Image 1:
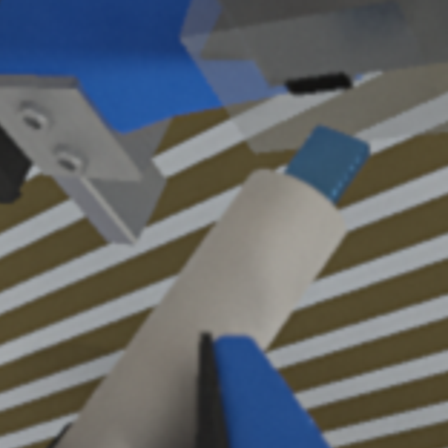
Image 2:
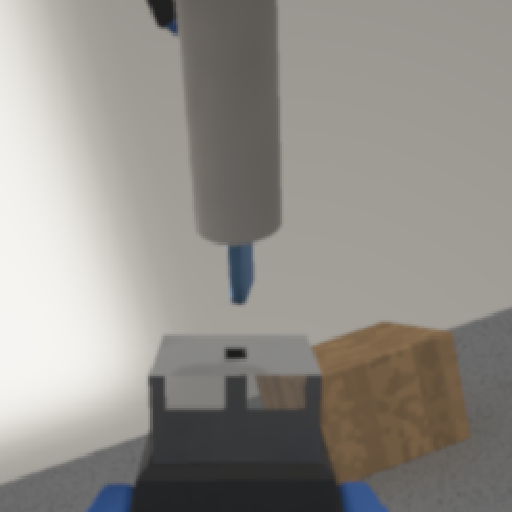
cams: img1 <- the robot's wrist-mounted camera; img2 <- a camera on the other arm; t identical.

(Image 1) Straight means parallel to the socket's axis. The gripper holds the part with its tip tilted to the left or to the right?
The tip is tilted to the right.
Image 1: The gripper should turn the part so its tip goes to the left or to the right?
So the tip goes to the left.
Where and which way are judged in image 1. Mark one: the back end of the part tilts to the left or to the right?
left
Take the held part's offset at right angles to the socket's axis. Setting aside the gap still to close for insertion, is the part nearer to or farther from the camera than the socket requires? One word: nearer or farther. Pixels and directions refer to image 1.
nearer
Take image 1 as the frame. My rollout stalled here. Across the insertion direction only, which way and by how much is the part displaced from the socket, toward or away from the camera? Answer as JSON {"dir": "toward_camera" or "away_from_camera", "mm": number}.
{"dir": "toward_camera", "mm": 1.0}
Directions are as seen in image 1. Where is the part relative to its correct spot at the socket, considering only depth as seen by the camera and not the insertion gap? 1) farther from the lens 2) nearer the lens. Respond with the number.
2
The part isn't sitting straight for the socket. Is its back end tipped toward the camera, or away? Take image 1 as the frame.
Away
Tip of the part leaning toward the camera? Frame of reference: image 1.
Yes
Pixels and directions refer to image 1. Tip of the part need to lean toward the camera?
No
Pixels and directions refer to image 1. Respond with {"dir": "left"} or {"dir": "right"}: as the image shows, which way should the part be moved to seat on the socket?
{"dir": "left"}
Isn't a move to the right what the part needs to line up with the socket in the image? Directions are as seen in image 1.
No
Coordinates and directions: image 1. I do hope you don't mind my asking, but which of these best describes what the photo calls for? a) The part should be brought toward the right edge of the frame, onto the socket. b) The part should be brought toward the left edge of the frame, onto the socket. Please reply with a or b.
b
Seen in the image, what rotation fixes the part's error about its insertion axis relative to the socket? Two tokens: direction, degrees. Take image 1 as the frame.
anticlockwise 13
